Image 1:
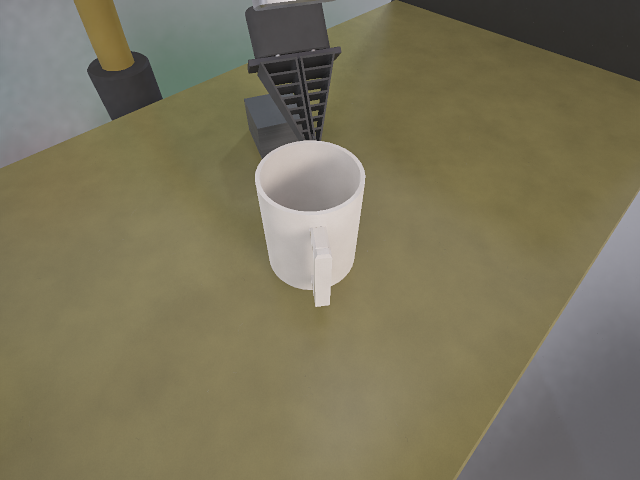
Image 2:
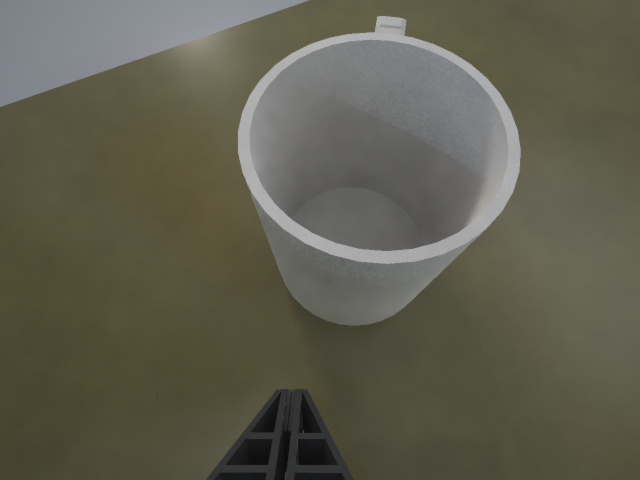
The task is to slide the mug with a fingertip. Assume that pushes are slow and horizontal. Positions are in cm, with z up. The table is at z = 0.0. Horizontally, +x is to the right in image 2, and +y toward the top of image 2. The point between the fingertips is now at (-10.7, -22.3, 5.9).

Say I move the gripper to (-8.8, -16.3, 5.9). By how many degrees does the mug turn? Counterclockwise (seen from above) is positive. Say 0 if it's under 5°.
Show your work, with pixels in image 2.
The push goes from (292, 408) to (346, 242).
In image 2, it goes mostly up.
The center of mass is at (360, 204). Projected to the push's height, it's at (364, 187).
The push's line passes through the center of mass.
Pushing up, through the center of mass, slides it with almost no turn.
Answer: 0
